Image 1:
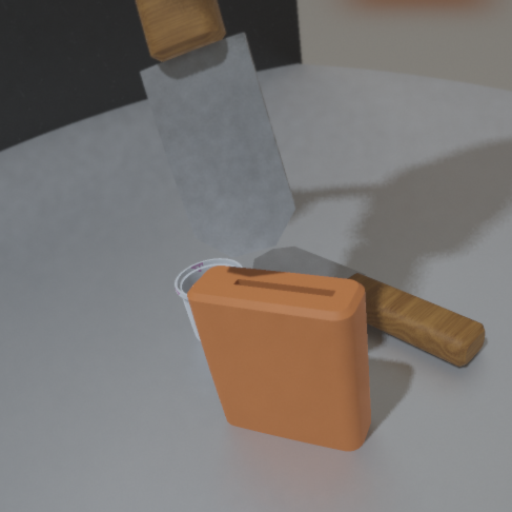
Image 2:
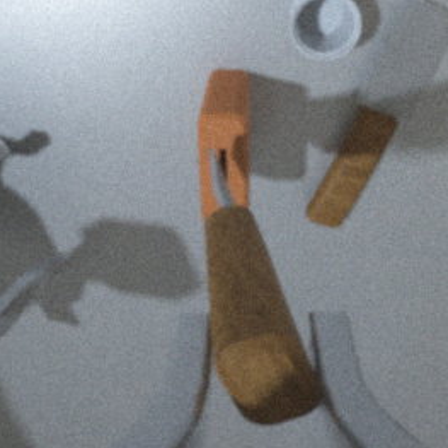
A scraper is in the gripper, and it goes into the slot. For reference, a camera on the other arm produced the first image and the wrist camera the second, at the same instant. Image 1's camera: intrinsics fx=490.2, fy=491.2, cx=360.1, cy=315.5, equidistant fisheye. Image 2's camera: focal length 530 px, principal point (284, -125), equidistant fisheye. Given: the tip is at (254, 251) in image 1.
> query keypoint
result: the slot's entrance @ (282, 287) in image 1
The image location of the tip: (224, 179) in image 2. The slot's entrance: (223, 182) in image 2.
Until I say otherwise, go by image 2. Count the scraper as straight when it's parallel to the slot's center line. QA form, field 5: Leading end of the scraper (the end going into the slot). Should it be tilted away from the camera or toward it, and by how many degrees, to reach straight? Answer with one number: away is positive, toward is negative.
-14°

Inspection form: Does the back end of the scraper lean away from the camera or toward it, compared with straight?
The back end leans 14° toward the camera.

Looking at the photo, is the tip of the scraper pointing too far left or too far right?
It's pointing too far left.

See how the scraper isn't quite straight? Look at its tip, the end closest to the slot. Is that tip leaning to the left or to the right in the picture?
Left

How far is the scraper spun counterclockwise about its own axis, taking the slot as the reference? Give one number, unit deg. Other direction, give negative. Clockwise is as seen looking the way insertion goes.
+19

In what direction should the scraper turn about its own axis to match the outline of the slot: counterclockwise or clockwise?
Clockwise

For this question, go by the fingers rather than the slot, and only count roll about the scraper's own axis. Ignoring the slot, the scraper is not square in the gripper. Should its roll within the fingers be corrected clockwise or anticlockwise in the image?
Clockwise

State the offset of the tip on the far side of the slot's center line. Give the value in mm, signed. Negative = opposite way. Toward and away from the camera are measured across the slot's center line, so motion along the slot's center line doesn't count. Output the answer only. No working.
-7.3

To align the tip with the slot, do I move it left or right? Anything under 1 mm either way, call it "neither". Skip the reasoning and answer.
neither
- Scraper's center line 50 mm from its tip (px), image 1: (194, 65)
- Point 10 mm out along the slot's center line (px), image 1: (277, 254)
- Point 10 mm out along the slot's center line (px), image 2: (222, 196)
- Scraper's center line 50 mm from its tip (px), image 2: (234, 231)
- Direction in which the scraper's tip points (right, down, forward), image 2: [-0.16, 0.28, 0.95]
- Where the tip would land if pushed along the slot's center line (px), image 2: (225, 166)
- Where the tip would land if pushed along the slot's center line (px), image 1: (260, 282)

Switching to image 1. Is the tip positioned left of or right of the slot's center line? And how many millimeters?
Left, 5.8 mm

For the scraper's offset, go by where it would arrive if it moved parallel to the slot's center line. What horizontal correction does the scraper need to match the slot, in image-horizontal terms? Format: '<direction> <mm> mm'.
right 5.8 mm
